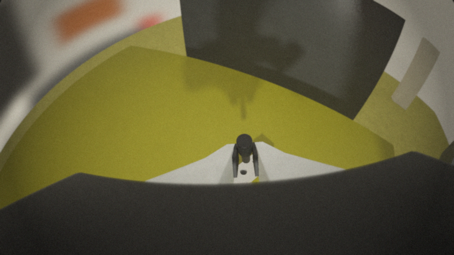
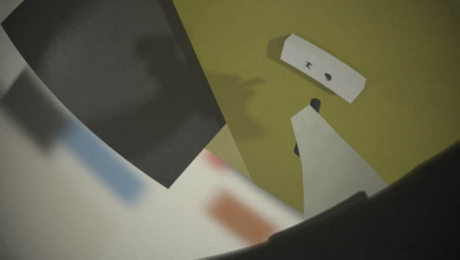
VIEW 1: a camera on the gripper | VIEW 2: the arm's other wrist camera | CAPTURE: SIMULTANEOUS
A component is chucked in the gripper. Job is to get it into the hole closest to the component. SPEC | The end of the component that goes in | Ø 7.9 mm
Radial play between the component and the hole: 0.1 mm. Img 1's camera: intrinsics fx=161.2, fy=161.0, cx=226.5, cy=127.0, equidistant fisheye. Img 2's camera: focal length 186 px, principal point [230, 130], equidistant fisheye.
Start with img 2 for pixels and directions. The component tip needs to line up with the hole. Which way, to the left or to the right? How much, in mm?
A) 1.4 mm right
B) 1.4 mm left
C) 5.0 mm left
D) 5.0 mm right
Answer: B

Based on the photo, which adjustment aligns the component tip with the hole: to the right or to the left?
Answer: left

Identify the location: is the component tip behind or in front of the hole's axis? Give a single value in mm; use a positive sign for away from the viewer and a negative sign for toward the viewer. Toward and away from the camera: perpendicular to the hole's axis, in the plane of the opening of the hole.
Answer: -0.7

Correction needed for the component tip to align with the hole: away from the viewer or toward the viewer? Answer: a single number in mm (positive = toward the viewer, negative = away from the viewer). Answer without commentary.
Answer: -0.7

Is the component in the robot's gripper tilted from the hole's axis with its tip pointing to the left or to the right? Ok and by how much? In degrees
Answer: left, 13 deg

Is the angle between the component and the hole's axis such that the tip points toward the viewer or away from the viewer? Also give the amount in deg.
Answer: Hard to tell from this view: somewhere between 6 deg toward and 30 deg away. I'd look again from closer, or from another side.

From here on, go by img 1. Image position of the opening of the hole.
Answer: [243, 171]

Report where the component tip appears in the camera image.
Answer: [246, 159]

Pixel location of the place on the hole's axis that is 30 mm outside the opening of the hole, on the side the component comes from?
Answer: [246, 159]

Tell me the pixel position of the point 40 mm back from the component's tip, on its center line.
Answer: [244, 143]

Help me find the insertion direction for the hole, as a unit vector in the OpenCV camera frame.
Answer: [-0.01, 0.63, 0.77]

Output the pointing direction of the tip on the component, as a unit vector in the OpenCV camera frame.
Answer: [0.14, 0.49, 0.86]

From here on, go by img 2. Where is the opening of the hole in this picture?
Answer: [327, 77]

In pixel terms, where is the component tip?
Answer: [315, 101]

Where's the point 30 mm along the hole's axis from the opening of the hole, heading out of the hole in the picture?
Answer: [314, 99]

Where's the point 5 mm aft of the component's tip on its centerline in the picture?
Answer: [314, 106]

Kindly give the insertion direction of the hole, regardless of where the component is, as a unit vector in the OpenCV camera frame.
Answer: [0.62, -0.71, 0.33]

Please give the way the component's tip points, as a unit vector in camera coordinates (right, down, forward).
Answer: [0.43, -0.80, 0.42]

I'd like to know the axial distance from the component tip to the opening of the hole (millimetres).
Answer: 32.2 mm

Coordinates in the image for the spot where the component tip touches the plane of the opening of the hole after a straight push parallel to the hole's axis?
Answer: [329, 77]

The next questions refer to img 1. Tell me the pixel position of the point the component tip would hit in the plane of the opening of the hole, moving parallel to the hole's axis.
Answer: [243, 172]
